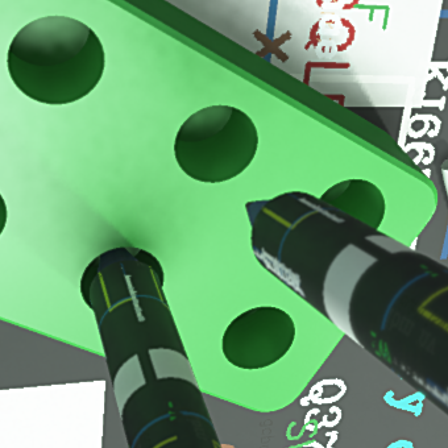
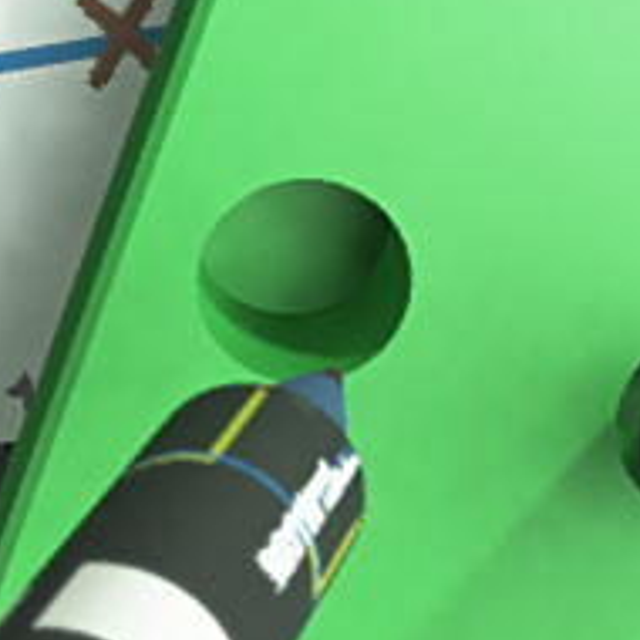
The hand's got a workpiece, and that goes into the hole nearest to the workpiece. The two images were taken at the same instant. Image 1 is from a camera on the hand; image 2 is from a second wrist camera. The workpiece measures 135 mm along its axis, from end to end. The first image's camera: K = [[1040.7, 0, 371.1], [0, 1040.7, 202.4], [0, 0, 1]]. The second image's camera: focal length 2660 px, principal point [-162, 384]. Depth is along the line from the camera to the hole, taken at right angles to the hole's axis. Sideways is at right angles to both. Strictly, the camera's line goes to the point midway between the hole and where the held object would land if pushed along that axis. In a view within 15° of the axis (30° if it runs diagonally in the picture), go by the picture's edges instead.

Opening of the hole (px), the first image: [216, 144]
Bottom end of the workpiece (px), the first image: [248, 205]
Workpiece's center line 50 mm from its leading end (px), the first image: [348, 271]
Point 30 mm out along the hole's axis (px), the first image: [253, 208]
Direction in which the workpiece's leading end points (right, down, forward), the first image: [-0.41, -0.20, 0.89]
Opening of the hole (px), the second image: [303, 282]
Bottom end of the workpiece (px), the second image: [332, 376]
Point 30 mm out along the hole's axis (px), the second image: [325, 389]
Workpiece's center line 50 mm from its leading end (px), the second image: [156, 628]
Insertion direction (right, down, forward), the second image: [0.11, -0.31, 0.94]
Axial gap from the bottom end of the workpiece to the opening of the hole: 27.1 mm
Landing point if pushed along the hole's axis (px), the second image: [312, 281]
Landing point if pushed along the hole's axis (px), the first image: [216, 147]
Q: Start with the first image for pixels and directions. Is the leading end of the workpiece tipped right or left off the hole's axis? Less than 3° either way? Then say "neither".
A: Left
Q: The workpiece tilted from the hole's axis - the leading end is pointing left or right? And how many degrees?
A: Left, 10°
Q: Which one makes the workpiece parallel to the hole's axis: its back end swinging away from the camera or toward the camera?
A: Away
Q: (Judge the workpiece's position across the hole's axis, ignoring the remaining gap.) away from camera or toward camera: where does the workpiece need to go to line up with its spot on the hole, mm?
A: toward camera, 0.6 mm
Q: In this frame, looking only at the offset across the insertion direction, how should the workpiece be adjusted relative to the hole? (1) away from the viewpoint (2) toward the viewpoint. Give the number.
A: 2
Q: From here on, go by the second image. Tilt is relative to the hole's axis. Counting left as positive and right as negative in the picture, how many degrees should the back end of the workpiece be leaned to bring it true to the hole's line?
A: -16°
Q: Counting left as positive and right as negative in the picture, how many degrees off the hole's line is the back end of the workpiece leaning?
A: 16°
